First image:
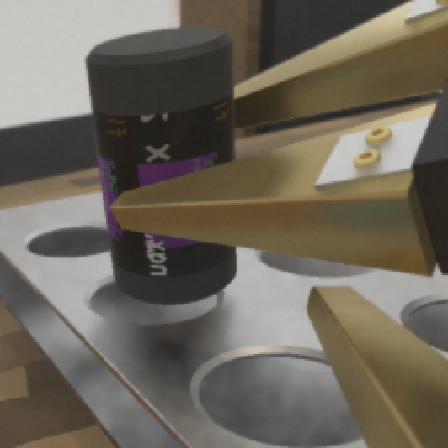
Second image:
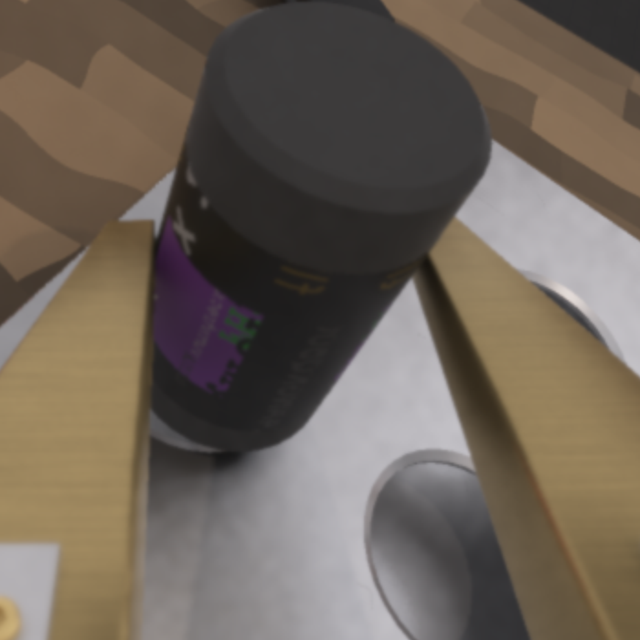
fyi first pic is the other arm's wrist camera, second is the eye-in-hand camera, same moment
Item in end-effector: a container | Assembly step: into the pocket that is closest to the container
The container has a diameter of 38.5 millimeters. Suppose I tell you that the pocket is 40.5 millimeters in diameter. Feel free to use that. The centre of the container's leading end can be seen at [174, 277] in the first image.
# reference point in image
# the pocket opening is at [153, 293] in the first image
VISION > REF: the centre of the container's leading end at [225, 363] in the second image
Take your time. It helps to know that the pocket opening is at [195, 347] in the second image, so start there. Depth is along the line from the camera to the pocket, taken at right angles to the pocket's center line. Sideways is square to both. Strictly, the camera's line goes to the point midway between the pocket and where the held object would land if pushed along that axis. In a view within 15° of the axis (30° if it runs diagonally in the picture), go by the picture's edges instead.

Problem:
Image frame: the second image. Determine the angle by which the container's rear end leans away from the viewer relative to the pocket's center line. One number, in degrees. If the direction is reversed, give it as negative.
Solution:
-4
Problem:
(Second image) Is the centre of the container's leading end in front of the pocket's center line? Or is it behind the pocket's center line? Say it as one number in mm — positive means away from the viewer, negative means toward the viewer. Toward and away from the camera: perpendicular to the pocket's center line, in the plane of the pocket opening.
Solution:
-2.6
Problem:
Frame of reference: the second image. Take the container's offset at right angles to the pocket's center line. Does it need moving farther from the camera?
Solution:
Yes.
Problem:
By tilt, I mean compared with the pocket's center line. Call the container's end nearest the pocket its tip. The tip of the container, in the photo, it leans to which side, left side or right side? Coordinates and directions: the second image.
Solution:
right
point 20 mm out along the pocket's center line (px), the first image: [151, 234]
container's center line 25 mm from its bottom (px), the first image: [169, 203]
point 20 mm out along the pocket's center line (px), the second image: [230, 293]
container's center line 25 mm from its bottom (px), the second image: [259, 290]
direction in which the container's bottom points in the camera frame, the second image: [-0.20, 0.60, 0.78]
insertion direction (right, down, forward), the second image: [-0.32, 0.58, 0.75]
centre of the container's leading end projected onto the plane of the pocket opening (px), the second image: [216, 375]
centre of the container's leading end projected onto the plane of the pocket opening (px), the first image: [175, 291]
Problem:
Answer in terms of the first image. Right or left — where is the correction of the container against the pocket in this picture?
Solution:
Left
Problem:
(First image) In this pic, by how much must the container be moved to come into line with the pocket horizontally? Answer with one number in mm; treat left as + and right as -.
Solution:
+7.0 mm
